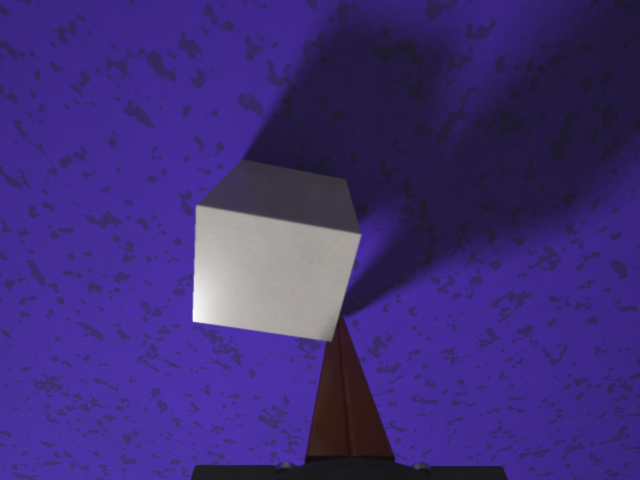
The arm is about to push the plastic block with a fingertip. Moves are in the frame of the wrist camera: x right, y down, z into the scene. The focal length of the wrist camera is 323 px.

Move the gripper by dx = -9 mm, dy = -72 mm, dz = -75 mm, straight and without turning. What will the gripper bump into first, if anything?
The plastic block

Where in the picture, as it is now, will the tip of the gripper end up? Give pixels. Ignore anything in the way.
[315, 105]

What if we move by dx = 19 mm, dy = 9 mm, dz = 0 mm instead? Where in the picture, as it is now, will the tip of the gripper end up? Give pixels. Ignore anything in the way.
[376, 342]

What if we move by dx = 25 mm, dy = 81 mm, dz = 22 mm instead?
[381, 462]
